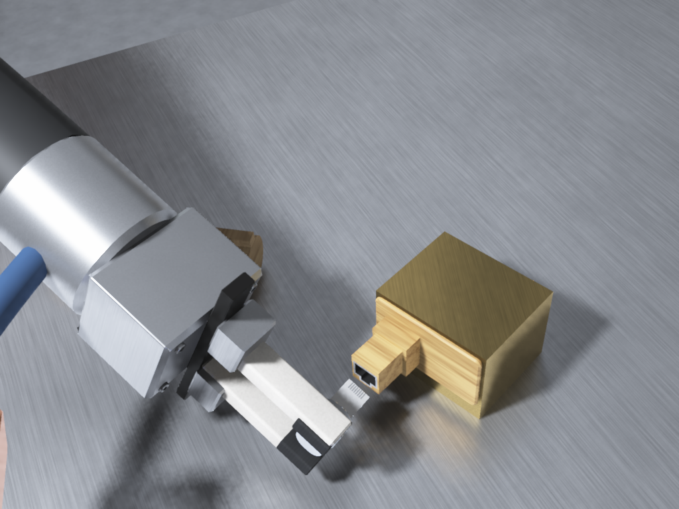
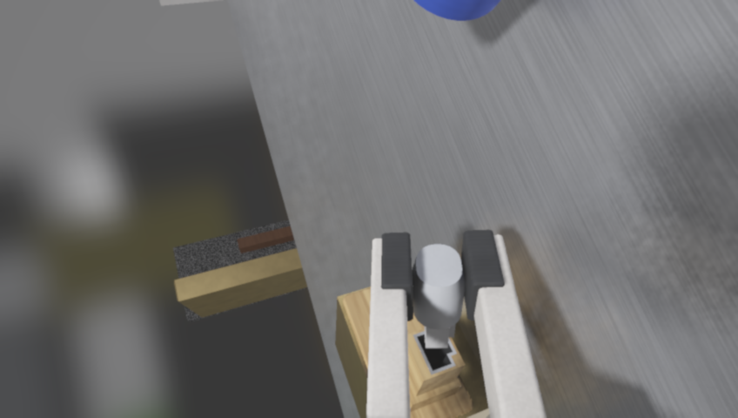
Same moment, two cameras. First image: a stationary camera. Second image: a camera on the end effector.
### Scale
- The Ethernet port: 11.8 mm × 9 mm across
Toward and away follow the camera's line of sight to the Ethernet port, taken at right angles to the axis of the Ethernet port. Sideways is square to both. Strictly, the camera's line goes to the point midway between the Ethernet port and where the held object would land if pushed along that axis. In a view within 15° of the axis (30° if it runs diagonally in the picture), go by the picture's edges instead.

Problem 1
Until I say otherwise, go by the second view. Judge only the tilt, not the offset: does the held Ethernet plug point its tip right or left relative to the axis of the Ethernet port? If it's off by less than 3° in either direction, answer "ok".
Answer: right

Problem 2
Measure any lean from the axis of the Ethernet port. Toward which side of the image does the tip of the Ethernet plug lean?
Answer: Right

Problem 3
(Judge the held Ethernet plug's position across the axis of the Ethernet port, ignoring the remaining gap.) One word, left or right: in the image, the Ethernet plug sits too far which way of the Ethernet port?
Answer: left

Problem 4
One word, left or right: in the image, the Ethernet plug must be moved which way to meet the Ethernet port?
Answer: right

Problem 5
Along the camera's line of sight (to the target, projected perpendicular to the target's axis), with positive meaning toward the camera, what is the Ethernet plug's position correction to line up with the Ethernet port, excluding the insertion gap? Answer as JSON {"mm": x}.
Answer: {"mm": 1.9}

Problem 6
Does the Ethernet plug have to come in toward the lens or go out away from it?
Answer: in

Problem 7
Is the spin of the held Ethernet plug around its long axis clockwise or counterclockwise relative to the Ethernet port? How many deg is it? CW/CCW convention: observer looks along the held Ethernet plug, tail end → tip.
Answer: 23° clockwise
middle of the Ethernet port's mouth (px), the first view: [365, 374]
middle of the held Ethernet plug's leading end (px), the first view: [356, 390]
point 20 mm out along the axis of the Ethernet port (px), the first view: [333, 404]
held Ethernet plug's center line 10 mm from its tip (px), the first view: [343, 405]
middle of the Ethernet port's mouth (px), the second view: [433, 350]
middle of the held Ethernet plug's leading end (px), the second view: [435, 330]
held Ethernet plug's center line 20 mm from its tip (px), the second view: [437, 294]
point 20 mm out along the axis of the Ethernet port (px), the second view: [447, 322]
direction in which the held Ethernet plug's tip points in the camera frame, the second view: [0.08, 0.70, 0.71]
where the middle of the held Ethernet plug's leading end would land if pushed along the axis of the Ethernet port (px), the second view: [430, 341]
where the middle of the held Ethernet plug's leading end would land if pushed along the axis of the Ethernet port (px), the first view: [370, 378]
